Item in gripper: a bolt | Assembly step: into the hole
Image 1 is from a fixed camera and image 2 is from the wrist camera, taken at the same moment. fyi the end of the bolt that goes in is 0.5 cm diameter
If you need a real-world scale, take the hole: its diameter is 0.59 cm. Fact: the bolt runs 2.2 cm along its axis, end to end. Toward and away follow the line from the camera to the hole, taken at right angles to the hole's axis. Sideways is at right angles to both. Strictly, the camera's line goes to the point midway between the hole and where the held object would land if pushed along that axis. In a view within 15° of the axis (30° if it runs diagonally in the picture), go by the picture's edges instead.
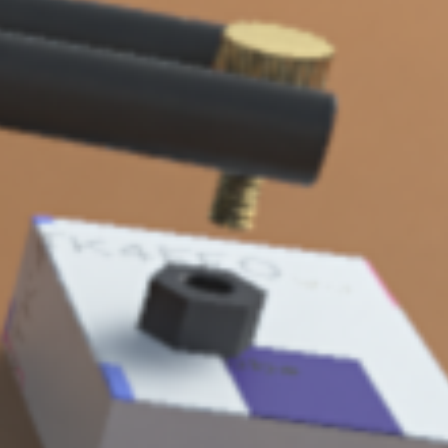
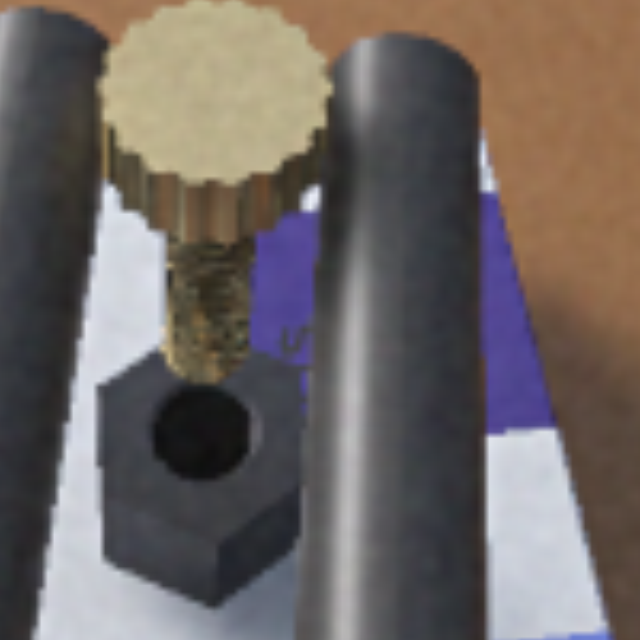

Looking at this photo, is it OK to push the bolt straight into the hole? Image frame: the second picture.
Yes. It's lined up and straight, so push it straight in.
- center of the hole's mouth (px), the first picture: (209, 283)
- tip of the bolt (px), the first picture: (228, 222)
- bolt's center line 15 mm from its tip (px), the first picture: (263, 96)
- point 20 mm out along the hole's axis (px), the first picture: (255, 118)
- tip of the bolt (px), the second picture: (206, 345)
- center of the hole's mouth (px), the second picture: (203, 429)
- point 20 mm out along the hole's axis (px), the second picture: (212, 205)
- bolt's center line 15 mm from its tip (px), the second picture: (212, 171)
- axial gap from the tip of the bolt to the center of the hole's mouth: 0.0075 m
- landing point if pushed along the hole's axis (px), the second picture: (203, 425)
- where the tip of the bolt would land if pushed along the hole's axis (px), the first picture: (211, 283)
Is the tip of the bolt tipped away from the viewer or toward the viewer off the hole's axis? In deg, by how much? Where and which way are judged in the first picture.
0°
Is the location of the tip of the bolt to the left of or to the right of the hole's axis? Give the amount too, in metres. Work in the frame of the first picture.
0.0002 m right
